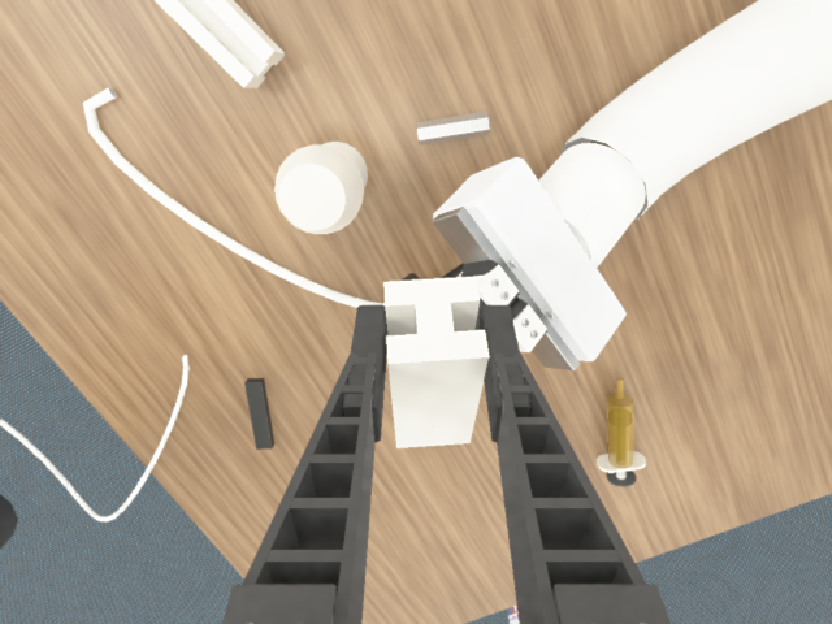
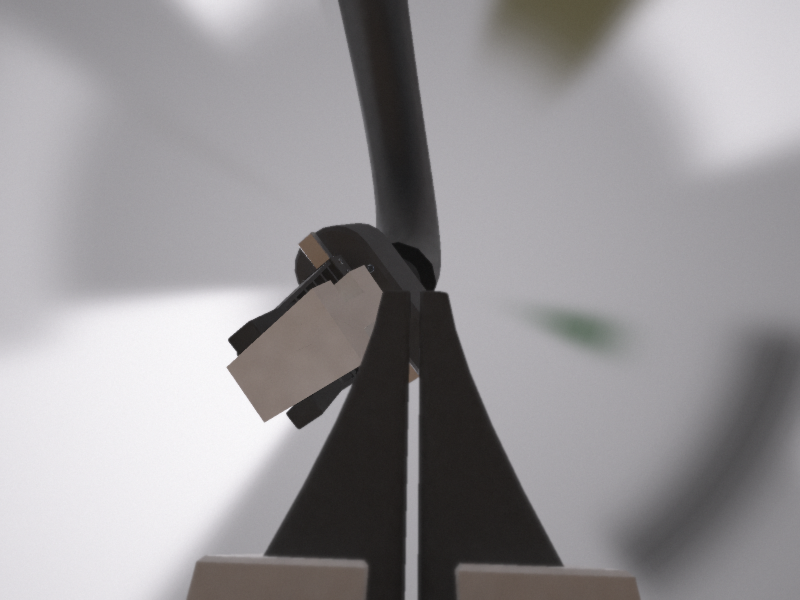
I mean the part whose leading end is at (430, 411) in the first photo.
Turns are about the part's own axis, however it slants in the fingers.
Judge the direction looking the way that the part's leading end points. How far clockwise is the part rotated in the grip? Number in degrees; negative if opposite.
-4
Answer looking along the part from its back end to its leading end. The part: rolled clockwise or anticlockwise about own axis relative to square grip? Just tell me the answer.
Anticlockwise
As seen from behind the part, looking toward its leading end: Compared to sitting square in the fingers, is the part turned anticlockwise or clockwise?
Anticlockwise
